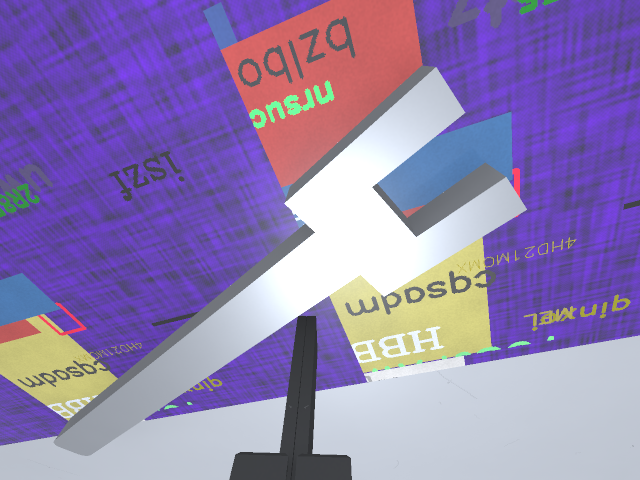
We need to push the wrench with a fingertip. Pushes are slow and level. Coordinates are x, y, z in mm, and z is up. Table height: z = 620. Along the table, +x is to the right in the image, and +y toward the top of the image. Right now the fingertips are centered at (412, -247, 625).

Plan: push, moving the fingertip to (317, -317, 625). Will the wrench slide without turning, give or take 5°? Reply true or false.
true
